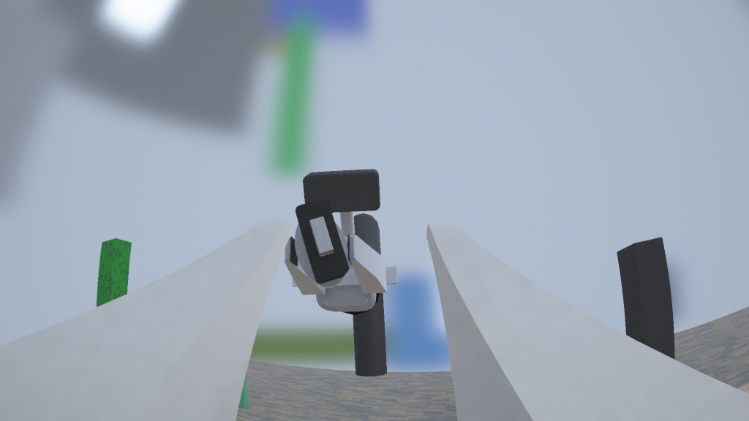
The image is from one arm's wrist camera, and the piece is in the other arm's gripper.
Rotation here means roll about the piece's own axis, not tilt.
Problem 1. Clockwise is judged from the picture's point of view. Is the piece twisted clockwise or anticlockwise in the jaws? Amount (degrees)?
Anticlockwise, 16.3°
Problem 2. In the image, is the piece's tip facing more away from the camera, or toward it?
Toward
